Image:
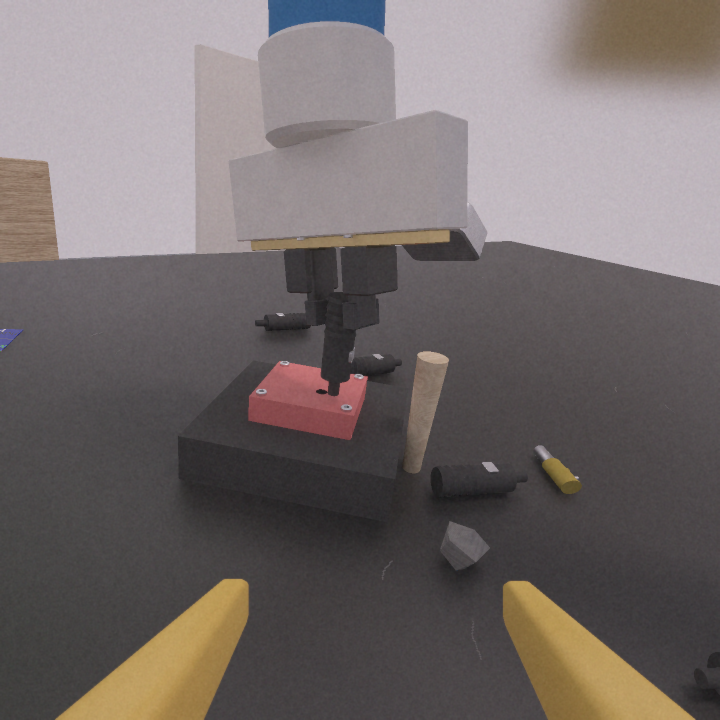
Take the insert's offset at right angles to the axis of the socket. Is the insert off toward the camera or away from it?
toward
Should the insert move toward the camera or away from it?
away
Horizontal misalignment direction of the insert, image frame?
right
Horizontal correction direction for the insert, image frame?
left
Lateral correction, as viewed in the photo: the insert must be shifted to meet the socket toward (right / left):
Left
